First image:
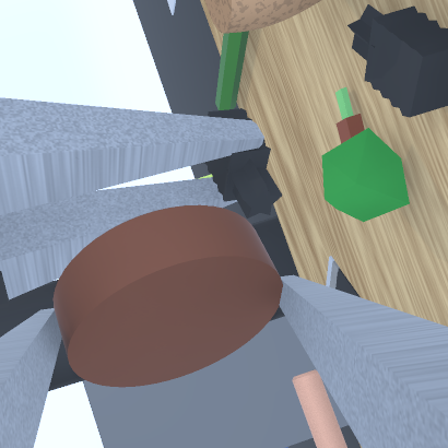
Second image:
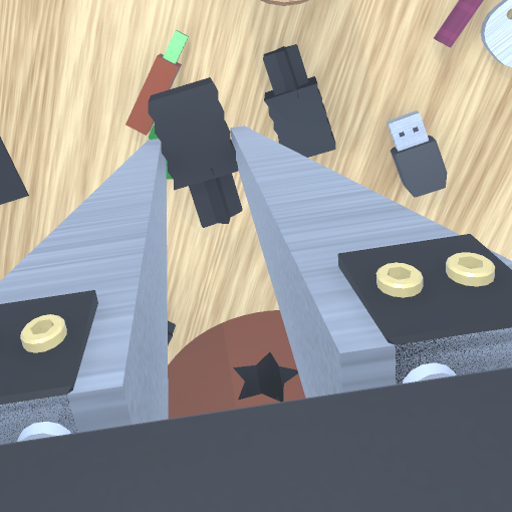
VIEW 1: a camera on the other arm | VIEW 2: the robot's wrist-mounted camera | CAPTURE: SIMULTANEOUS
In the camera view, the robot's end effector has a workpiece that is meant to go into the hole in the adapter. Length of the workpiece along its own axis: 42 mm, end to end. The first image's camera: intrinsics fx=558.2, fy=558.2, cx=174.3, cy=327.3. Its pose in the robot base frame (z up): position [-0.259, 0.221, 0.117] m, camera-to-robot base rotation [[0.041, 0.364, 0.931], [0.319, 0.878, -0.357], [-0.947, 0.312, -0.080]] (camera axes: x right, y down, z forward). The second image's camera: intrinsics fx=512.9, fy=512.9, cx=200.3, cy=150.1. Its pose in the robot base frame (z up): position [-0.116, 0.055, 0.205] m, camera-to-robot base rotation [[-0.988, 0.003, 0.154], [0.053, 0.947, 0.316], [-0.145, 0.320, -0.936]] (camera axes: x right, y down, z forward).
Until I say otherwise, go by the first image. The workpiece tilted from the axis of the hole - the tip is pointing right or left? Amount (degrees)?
0°
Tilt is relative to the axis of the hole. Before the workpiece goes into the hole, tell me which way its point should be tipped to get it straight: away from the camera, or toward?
Away
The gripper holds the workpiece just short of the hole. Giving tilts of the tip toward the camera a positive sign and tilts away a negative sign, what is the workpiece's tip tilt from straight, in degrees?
+7°
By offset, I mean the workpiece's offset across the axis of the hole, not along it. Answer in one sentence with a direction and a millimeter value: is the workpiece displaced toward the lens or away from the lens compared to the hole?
It is displaced 21.6 mm away from the lens.
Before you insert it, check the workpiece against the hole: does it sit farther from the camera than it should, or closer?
Farther
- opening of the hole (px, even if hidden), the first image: x=169, y=281
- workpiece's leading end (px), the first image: x=262, y=203
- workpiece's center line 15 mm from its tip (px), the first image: x=246, y=176
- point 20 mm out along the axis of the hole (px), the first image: x=149, y=231
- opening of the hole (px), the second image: x=265, y=377
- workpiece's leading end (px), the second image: x=220, y=217
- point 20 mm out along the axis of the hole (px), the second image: x=253, y=310
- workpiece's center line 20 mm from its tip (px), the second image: x=201, y=158
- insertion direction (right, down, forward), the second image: [0.18, 0.93, 0.31]
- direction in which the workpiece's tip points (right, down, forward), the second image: [0.29, 0.93, 0.25]
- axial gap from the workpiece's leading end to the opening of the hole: 25.3 mm
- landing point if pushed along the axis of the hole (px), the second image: x=233, y=286
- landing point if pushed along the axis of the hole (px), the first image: x=294, y=260
